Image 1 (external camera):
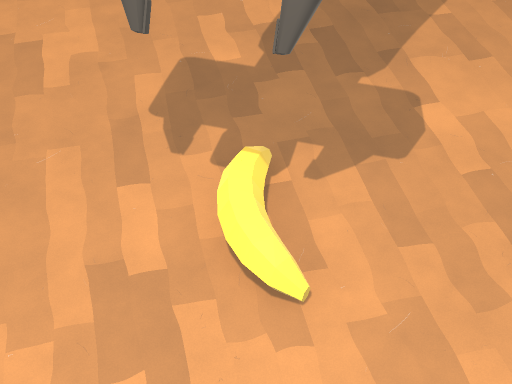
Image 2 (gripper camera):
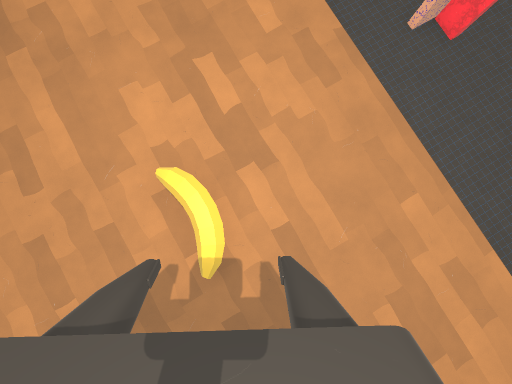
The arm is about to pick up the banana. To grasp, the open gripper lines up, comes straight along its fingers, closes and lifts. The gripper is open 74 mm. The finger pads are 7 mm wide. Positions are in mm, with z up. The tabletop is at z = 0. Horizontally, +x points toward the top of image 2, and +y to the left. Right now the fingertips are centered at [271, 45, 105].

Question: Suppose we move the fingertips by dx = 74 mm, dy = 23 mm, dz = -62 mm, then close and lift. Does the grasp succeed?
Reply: No.

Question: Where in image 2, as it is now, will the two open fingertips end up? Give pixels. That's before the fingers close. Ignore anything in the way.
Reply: [163, 168] and [244, 167]

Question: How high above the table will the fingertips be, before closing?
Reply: 43 mm
